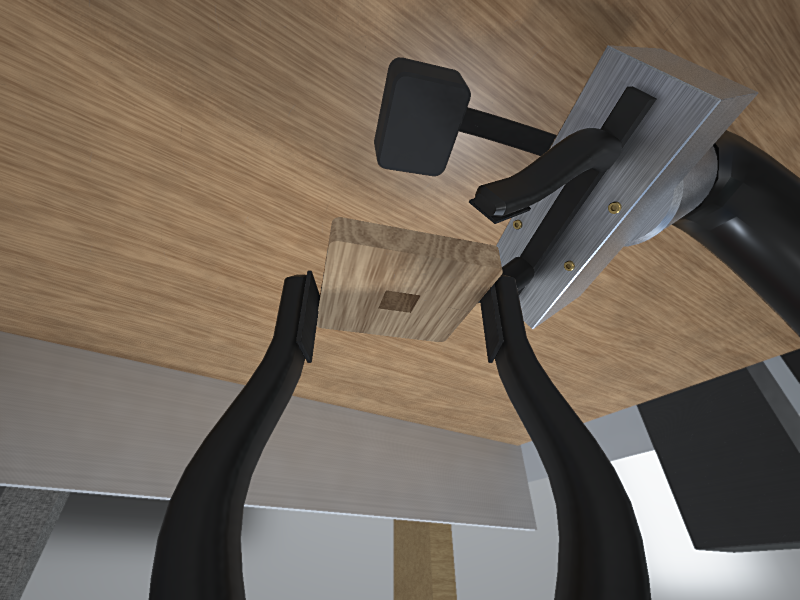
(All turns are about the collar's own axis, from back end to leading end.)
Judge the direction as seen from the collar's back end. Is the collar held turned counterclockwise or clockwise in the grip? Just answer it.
clockwise
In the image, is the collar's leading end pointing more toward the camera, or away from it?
away
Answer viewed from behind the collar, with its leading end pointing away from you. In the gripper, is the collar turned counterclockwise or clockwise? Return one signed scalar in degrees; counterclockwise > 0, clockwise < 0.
-15
